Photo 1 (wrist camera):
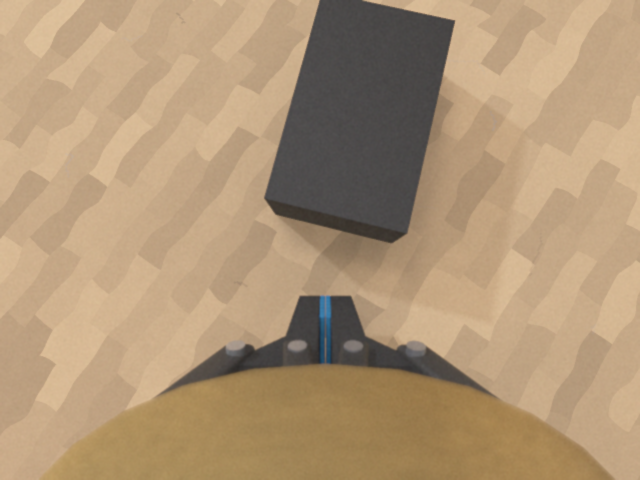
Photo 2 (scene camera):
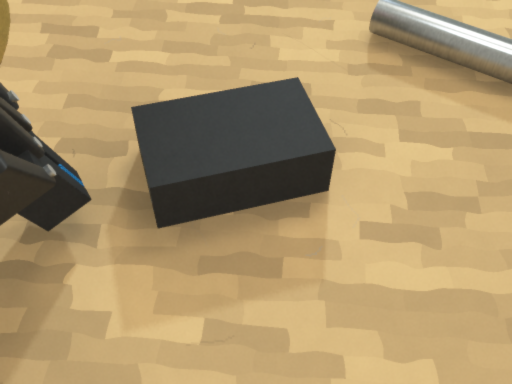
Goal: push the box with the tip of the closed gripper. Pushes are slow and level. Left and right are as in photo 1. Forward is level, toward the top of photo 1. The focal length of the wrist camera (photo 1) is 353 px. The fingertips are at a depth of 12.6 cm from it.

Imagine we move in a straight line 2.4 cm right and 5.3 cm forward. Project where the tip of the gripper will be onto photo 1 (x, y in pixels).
(388, 178)

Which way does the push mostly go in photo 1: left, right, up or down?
up

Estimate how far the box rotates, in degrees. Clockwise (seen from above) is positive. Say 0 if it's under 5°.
-21
